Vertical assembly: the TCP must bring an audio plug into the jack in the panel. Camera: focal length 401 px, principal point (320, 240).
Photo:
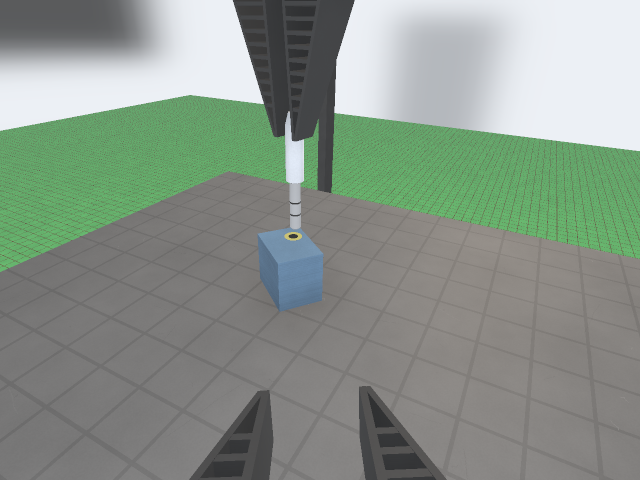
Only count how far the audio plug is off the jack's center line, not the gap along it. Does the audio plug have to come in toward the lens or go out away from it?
out
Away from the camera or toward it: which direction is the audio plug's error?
Toward the camera.
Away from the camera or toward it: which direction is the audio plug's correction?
Away from the camera.
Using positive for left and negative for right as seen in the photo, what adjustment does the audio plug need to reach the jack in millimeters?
+1 mm
